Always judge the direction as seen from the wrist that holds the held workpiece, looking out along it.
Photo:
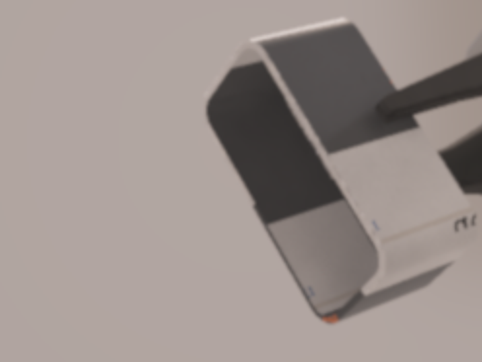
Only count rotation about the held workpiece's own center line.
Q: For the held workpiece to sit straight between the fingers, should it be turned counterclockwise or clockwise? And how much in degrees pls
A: Clockwise, 7°
